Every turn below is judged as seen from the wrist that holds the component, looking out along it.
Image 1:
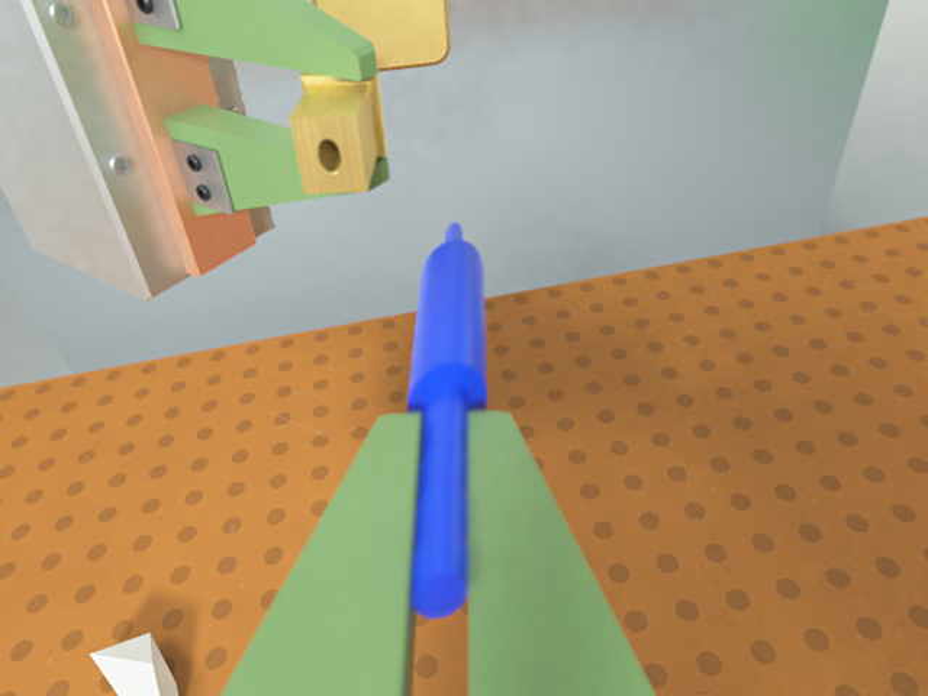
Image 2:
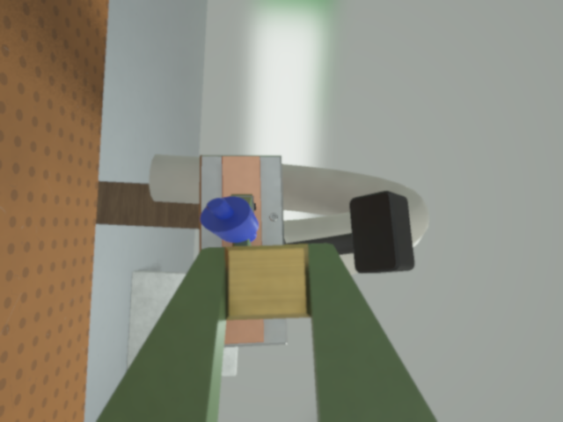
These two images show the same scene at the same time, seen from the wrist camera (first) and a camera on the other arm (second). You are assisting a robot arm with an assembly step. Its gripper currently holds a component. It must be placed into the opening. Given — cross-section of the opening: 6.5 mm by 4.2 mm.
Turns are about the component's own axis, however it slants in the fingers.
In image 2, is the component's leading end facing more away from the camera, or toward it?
Toward
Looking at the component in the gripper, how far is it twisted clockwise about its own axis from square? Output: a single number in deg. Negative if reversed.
16.0
